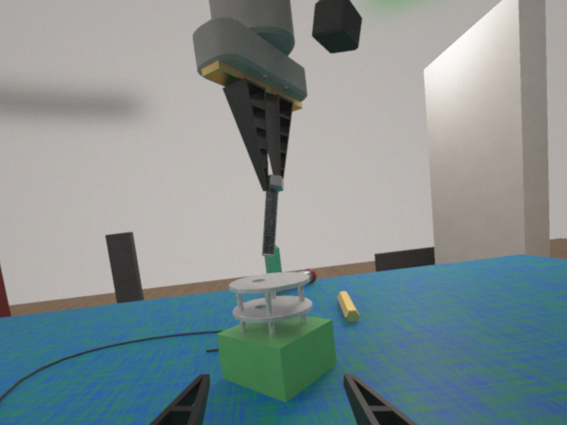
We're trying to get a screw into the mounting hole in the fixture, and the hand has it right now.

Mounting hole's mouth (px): (258, 280)
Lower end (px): (268, 255)
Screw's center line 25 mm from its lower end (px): (269, 228)
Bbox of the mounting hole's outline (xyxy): [251, 279, 266, 282]
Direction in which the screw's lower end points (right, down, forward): [-0.07, 0.99, -0.15]
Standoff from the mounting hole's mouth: 21.3 mm
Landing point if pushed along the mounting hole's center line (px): (271, 279)
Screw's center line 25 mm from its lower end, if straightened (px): (264, 227)
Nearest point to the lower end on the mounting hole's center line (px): (255, 257)
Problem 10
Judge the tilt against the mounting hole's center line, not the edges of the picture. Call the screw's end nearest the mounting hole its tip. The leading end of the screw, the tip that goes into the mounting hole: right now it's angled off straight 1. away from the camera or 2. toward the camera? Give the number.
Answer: 2
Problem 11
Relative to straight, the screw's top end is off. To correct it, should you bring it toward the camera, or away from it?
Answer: toward
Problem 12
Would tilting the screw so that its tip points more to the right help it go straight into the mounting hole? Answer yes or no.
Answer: yes
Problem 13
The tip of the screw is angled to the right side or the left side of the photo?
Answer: It is angled to the left side.
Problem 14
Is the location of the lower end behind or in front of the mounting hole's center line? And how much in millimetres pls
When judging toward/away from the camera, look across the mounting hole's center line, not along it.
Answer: Can't tell exactly from this view: probably between 15.0 mm in front and 6.0 mm behind. I'd look again from closer, or from another side.
